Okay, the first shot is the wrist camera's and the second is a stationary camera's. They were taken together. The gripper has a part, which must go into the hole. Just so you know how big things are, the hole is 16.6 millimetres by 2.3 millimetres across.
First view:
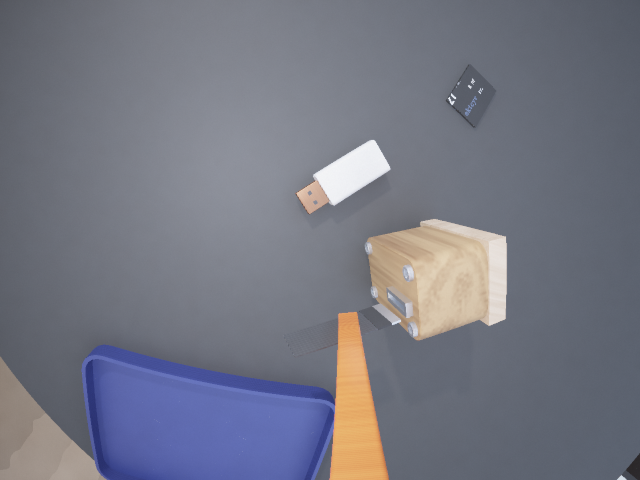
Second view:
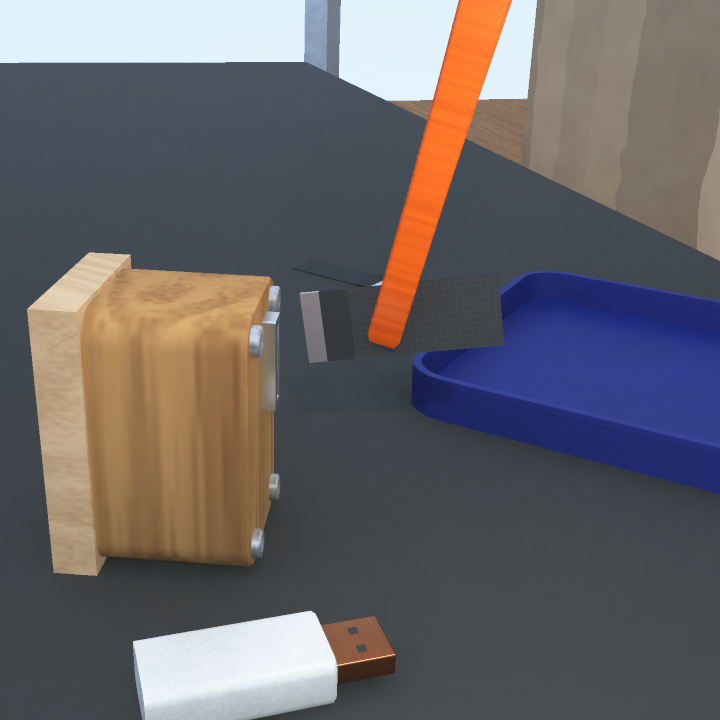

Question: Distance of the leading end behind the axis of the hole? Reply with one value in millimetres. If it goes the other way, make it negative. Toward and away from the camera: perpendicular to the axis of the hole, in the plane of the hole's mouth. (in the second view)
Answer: -4

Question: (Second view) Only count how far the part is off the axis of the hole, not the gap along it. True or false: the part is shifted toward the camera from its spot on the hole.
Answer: True

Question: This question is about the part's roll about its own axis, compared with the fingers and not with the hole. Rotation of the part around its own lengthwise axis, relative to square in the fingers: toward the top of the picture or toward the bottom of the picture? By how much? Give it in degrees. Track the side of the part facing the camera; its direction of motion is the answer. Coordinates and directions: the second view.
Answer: 3 degrees down

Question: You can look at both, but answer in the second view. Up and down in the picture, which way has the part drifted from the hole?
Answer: Up

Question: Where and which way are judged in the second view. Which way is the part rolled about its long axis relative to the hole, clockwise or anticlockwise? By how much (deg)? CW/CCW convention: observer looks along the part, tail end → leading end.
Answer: 6 degrees clockwise

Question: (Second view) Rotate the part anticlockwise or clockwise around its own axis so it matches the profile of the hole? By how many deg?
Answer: 6 degrees anticlockwise

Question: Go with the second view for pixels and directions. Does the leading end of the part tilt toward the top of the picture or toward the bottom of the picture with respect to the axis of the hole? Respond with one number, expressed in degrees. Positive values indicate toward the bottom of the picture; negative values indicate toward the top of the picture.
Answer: +9

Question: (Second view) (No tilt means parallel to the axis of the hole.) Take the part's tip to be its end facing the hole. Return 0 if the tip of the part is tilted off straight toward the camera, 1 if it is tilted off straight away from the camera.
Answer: 1

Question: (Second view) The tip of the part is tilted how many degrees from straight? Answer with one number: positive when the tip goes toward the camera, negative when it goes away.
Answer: -4°
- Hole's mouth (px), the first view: (395, 302)
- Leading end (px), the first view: (390, 312)
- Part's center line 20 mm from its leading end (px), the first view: (344, 328)
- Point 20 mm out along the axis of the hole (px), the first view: (350, 313)
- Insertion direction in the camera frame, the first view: [0.97, -0.20, 0.14]
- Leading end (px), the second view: (304, 328)
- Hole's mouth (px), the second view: (277, 362)
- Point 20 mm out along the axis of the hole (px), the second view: (370, 367)
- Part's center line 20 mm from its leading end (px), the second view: (398, 319)
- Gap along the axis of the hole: 6 mm
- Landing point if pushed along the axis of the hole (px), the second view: (277, 326)
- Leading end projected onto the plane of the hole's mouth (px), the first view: (403, 308)

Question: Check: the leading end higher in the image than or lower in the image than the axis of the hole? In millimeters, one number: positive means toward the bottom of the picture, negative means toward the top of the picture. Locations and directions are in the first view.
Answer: +3

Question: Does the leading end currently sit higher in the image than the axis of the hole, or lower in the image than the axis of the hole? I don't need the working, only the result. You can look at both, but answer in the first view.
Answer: Lower
